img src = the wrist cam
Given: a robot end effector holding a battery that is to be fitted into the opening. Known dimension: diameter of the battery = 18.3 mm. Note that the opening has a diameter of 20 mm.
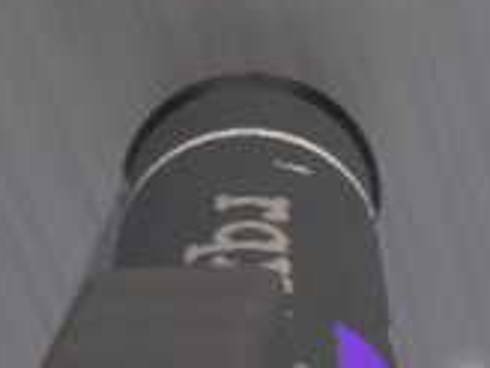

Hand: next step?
It's lined up and straight, so guide it straight in.
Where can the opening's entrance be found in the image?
(251, 195)
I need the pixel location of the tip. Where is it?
(251, 200)
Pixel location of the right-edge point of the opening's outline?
(380, 200)
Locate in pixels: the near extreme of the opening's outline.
(255, 72)
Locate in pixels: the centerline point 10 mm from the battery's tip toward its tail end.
(249, 256)
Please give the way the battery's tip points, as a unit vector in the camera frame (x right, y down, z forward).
[-0.11, -0.42, 0.90]
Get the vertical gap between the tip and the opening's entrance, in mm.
2
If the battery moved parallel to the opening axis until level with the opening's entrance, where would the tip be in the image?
(251, 192)
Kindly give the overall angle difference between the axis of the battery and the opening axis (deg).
0
